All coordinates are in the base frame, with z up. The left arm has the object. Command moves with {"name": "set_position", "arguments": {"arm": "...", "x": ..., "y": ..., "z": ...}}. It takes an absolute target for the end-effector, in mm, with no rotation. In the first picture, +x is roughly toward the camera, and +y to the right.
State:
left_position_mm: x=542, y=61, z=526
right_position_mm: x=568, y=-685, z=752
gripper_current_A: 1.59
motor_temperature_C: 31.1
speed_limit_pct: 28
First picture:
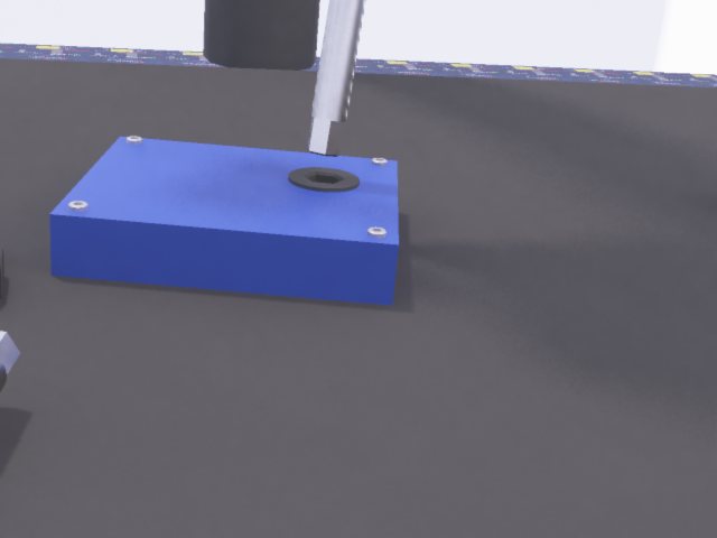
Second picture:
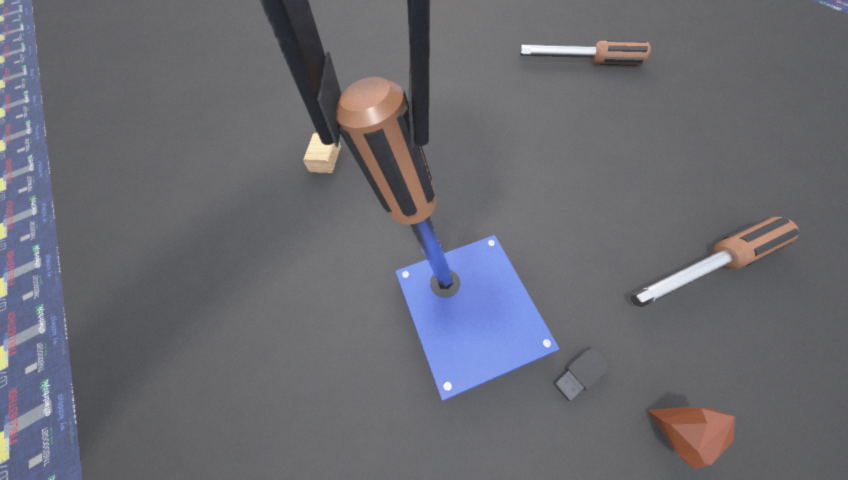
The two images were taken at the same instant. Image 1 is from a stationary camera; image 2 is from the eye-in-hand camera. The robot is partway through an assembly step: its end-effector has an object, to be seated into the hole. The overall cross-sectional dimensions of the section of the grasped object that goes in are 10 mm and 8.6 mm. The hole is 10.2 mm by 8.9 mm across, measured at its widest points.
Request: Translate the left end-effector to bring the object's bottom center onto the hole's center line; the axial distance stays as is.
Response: {"name": "set_position", "arguments": {"arm": "left", "x": 542, "y": 62, "z": 526}}
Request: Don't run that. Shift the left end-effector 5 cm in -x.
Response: {"name": "set_position", "arguments": {"arm": "left", "x": 492, "y": 61, "z": 526}}
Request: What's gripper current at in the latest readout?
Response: 1.59 A
